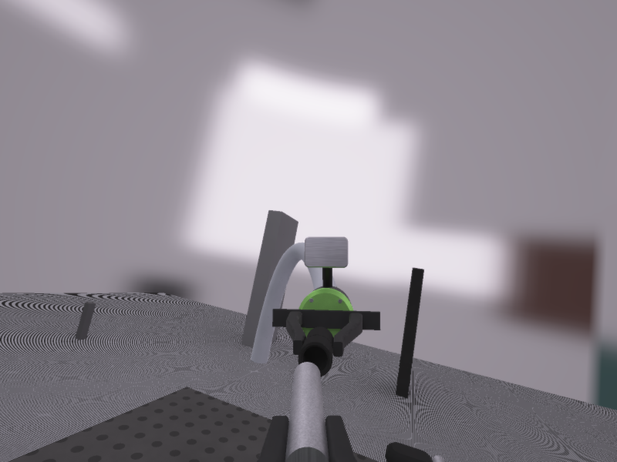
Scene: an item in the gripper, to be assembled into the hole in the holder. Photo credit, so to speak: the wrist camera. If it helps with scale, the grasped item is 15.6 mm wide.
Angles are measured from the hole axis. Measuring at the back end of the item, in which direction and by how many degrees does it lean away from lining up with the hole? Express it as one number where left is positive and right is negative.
-7°
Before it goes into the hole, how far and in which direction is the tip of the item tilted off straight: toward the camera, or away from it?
3° toward the camera
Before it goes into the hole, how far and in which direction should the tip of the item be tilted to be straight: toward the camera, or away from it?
3° away from the camera
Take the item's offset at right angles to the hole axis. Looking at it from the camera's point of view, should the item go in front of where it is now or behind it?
front
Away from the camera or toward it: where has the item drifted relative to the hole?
Away from it
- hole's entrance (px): x=315, y=359
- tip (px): x=307, y=375
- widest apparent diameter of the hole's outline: 26 px
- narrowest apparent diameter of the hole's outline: 25 px
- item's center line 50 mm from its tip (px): x=307, y=429
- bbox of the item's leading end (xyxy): [293, 362, 320, 389]
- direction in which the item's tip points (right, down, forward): [0.00, 0.04, 1.00]
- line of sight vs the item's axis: 24°
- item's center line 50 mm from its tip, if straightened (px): x=294, y=418
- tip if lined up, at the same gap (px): x=311, y=372
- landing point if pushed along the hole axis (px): x=311, y=362
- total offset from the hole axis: 3 mm
